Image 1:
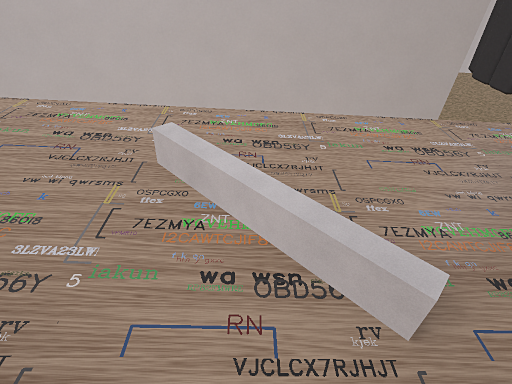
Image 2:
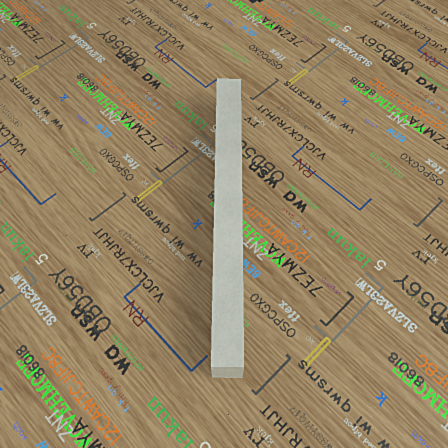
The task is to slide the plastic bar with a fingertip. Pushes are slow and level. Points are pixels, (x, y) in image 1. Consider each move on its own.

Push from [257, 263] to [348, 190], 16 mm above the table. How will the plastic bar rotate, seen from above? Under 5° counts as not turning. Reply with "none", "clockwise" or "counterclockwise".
counterclockwise

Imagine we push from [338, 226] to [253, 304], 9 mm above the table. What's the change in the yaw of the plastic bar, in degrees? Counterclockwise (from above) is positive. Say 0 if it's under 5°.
-35

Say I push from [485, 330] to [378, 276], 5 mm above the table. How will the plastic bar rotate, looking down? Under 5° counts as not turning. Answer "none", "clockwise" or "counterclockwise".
none
